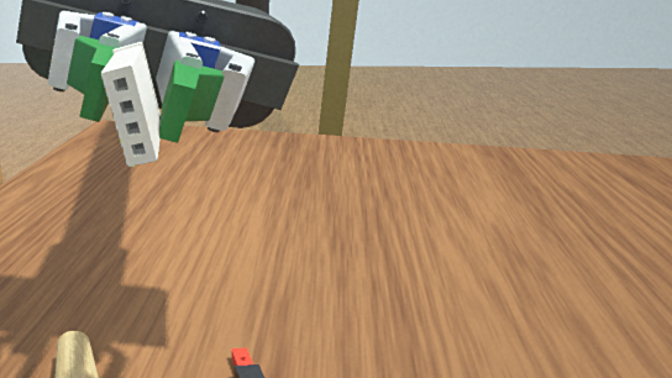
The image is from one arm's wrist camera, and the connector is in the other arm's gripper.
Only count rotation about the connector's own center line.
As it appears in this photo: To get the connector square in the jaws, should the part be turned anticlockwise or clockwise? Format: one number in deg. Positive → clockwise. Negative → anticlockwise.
29.0
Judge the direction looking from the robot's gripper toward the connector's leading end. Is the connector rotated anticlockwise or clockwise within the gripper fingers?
Clockwise
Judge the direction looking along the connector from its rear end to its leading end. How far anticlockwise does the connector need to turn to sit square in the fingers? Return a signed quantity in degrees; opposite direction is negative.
29.0
